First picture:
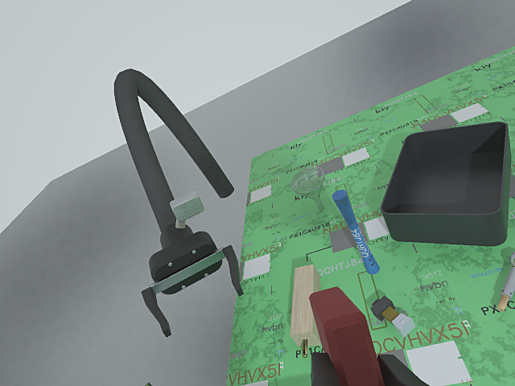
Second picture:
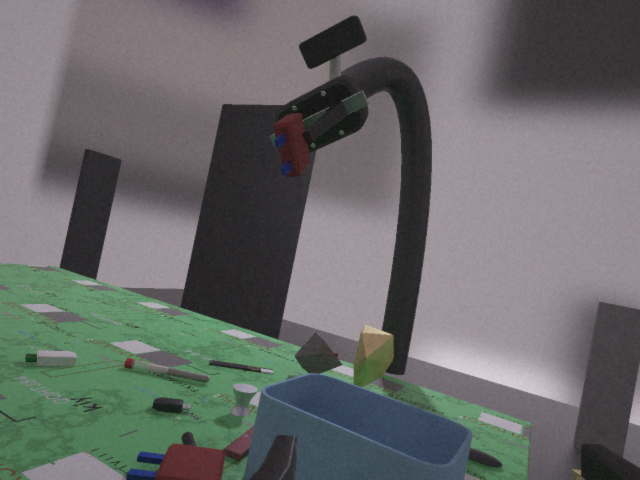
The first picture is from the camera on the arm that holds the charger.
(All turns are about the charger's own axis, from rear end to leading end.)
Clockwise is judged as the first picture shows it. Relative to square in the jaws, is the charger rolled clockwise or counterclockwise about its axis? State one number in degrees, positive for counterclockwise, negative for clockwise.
+17

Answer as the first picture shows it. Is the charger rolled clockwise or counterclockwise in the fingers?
Counterclockwise

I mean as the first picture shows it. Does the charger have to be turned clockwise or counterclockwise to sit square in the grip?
Clockwise

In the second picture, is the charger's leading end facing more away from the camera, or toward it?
Toward
